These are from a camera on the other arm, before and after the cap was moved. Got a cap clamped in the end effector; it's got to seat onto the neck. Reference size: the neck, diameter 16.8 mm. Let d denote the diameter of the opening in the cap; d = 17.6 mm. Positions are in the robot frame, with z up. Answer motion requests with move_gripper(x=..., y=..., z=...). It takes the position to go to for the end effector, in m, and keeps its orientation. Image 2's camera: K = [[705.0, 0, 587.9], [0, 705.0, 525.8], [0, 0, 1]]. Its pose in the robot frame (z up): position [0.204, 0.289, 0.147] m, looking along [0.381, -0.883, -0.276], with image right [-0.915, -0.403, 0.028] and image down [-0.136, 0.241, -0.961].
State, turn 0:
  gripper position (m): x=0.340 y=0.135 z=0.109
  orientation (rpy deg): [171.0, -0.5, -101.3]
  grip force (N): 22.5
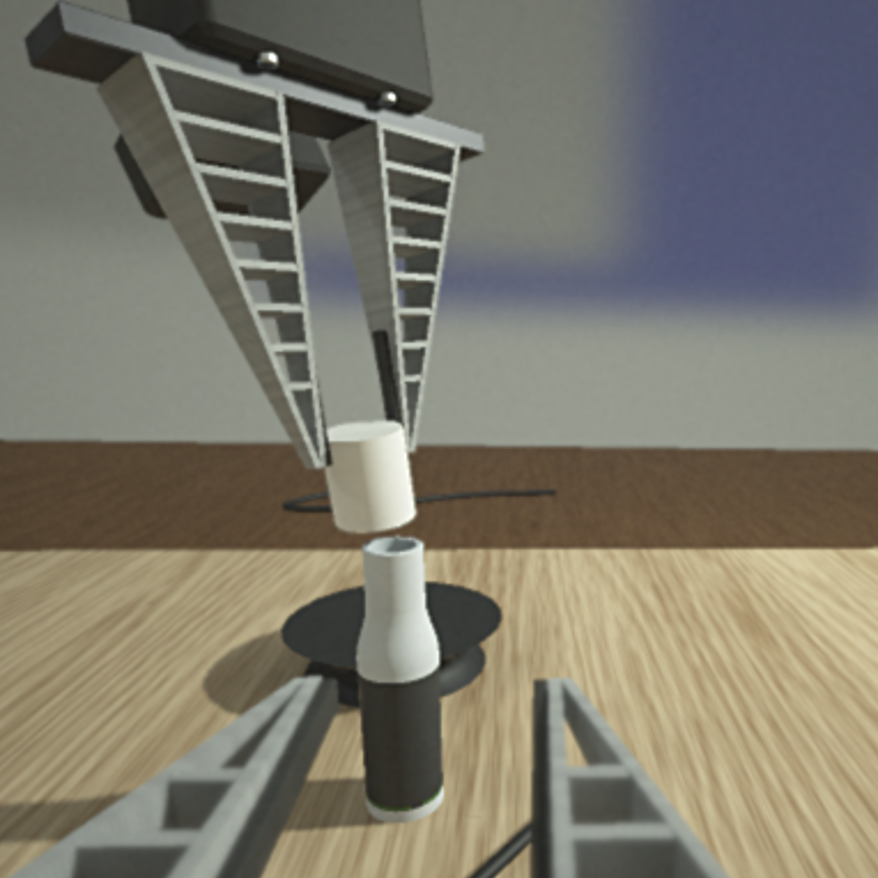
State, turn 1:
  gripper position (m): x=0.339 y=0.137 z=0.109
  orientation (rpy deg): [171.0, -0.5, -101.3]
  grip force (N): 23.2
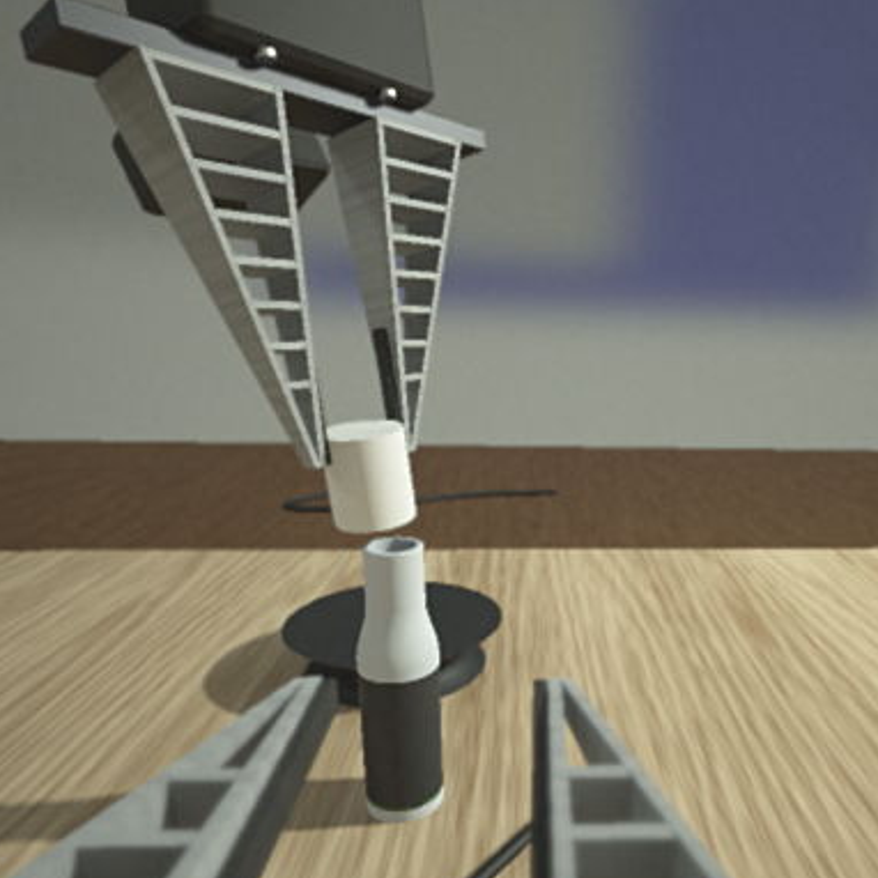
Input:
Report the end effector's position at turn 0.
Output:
x=0.340 y=0.135 z=0.109

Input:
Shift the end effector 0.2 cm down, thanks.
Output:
move_gripper(x=0.339, y=0.137, z=0.107)
